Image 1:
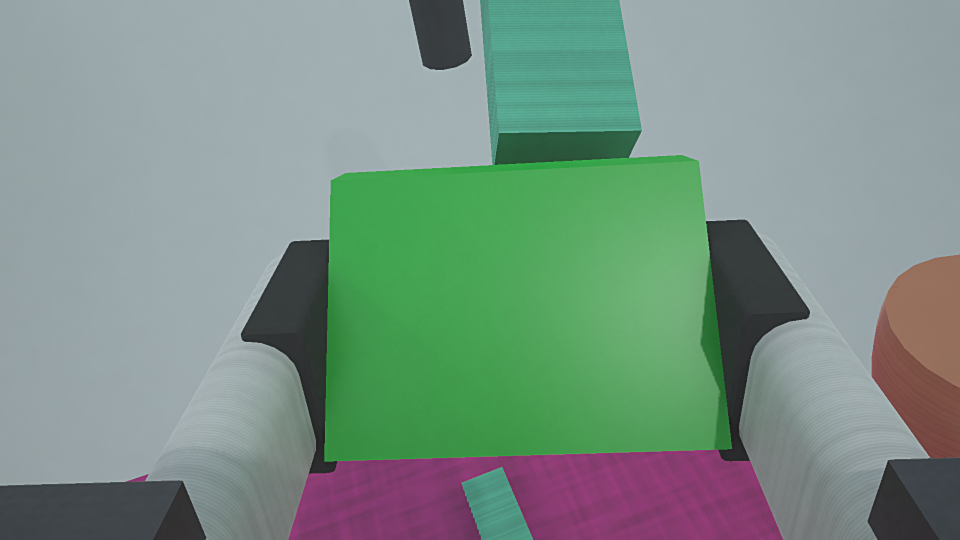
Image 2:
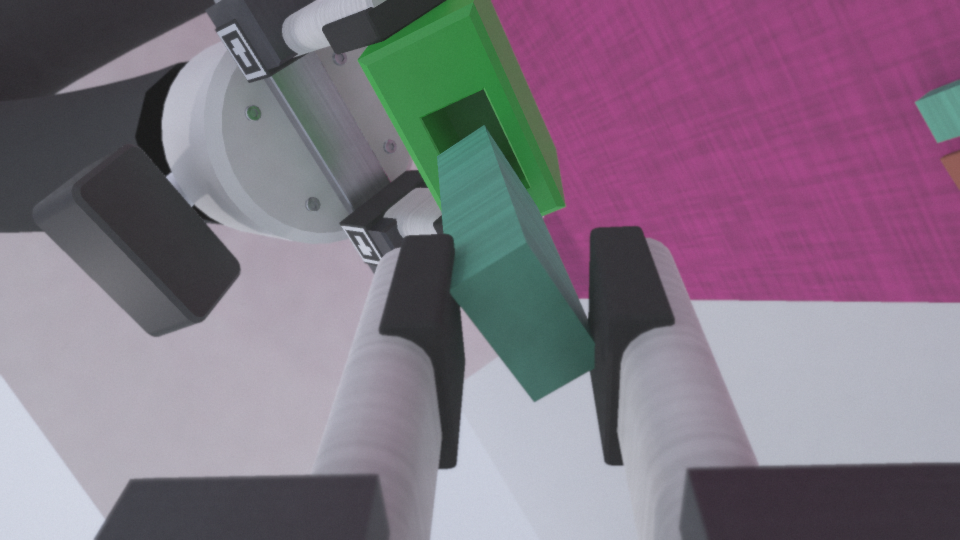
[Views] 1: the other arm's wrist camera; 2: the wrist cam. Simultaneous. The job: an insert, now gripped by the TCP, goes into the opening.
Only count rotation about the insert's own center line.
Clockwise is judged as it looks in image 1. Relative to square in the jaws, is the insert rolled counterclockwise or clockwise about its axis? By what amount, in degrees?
Clockwise, 29°
